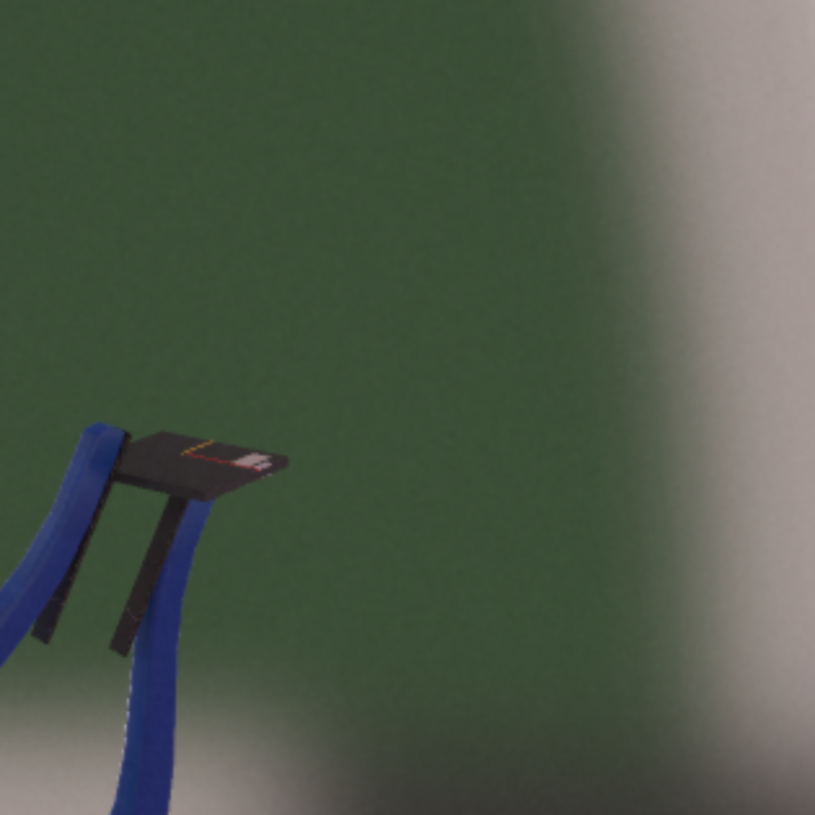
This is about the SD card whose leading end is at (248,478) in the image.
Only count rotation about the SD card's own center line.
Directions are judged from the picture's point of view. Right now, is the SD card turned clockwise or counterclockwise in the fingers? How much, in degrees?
26° counterclockwise
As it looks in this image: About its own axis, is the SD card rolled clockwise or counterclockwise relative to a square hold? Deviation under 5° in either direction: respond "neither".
counterclockwise
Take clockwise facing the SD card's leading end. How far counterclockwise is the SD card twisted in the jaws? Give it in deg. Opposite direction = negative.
26
